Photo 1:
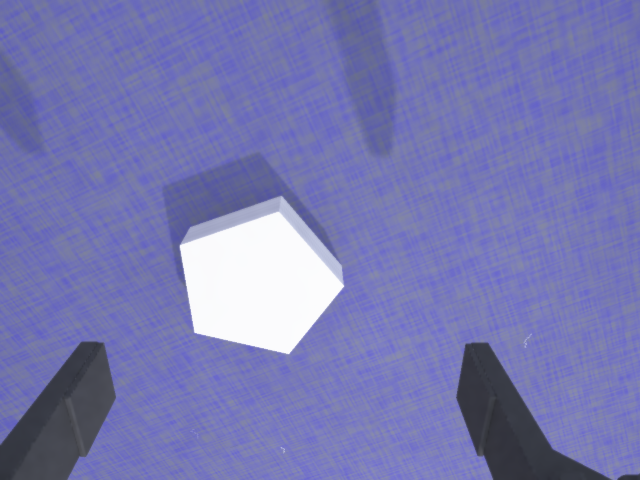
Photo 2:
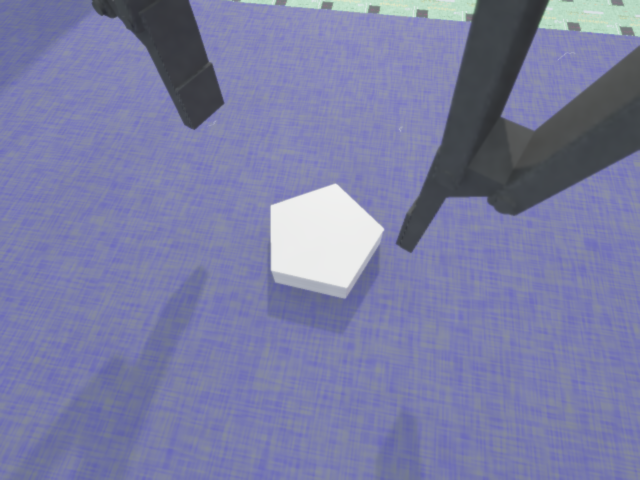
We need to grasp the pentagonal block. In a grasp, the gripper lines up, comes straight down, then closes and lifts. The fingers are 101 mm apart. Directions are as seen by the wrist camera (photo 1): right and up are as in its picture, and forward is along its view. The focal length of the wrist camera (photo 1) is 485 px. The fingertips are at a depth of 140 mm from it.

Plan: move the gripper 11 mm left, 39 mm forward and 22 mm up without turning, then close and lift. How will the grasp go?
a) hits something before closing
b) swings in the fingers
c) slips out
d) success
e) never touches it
d

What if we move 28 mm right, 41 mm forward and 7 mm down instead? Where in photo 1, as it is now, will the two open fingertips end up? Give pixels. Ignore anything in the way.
[232, 359] and [502, 360]

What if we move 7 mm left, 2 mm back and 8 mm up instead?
[82, 345] and [438, 346]
